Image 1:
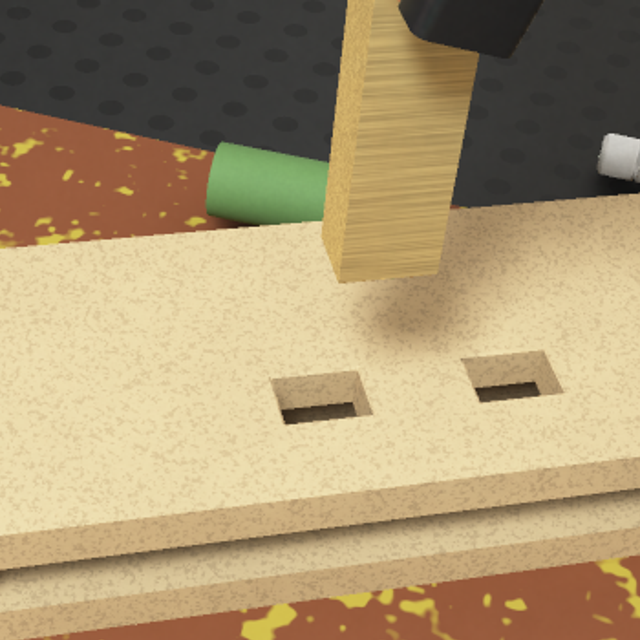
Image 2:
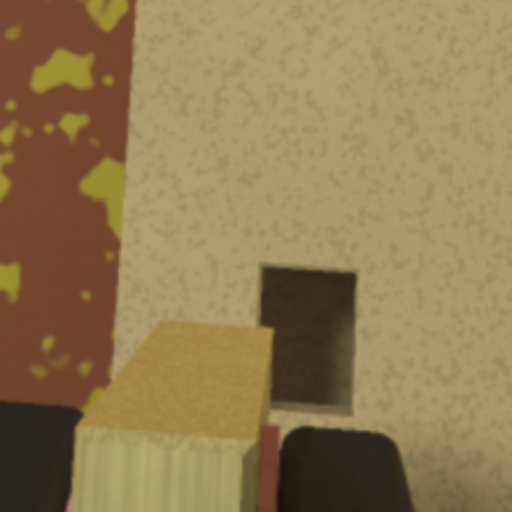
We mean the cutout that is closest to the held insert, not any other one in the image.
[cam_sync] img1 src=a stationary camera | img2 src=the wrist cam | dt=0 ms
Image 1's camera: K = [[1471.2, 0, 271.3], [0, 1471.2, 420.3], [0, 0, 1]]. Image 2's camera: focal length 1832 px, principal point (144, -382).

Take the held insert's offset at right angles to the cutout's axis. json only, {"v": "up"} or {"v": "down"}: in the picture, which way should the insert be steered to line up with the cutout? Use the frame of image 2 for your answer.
{"v": "up"}
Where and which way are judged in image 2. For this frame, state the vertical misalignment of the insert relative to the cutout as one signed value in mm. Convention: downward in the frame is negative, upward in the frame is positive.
-2.2 mm
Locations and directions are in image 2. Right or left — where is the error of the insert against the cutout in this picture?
Left
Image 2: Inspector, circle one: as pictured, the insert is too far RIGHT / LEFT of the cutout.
Left
